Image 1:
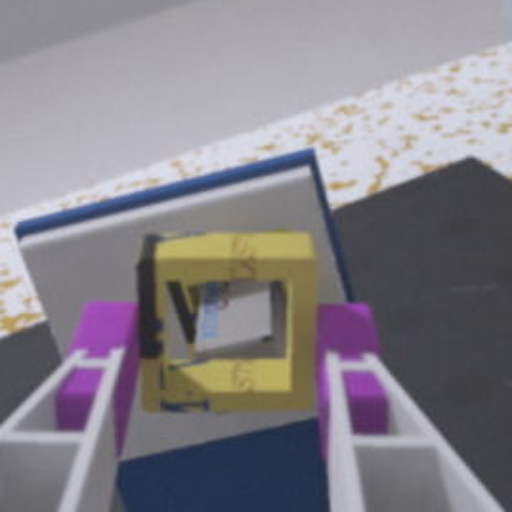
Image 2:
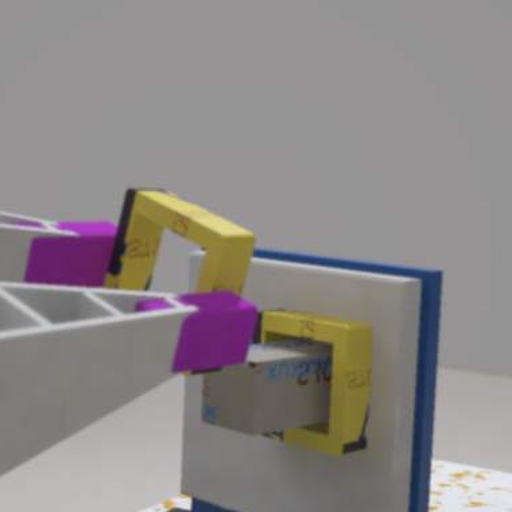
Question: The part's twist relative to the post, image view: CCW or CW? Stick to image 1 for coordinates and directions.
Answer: CW
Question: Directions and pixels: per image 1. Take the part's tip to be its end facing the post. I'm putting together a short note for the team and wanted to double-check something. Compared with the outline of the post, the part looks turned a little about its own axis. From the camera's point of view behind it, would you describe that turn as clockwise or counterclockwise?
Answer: Clockwise
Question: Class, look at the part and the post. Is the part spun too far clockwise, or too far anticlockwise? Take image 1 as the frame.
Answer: clockwise
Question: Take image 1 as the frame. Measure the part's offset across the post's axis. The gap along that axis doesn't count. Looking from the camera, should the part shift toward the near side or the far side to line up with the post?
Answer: Far side
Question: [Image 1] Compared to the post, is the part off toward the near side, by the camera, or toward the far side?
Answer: Toward the near side, 24.5 mm.
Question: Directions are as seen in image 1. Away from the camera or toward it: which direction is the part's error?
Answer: Toward the camera.
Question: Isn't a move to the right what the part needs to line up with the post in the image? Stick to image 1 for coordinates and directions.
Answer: Yes
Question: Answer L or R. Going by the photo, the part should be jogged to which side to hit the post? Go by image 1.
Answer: R
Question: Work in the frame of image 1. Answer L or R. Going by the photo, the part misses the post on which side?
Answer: L
